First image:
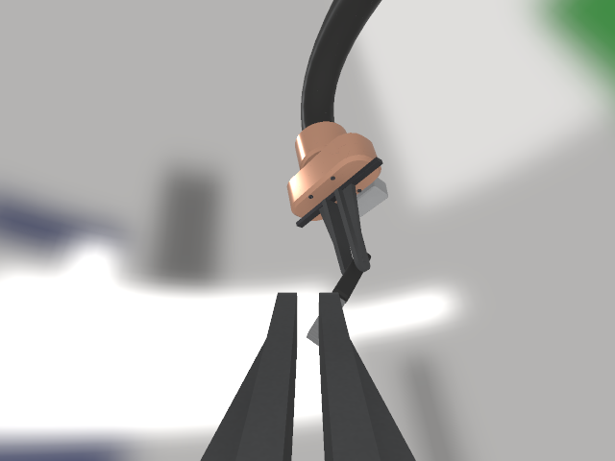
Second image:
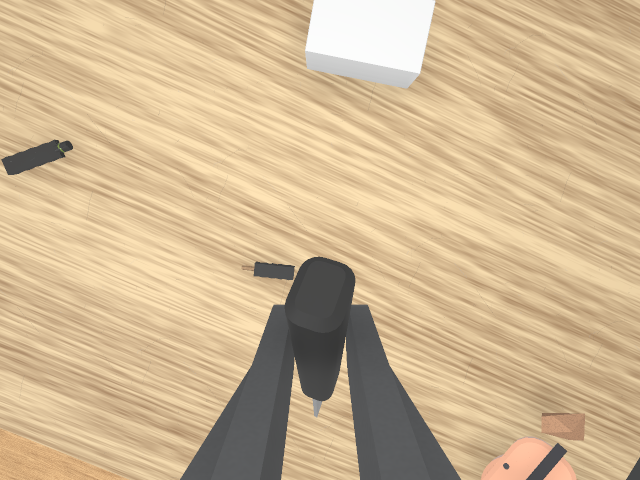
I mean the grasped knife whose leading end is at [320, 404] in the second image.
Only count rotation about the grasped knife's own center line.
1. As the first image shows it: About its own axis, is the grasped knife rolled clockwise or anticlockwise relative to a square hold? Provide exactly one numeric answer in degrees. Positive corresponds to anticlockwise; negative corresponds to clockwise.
19.5

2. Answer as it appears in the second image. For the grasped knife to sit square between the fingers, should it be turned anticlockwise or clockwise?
anticlockwise

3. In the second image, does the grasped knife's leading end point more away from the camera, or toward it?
away

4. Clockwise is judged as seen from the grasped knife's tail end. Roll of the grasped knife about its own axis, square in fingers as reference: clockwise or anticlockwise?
clockwise

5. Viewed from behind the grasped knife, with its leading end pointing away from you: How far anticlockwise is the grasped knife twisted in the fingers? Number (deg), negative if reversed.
-19.5
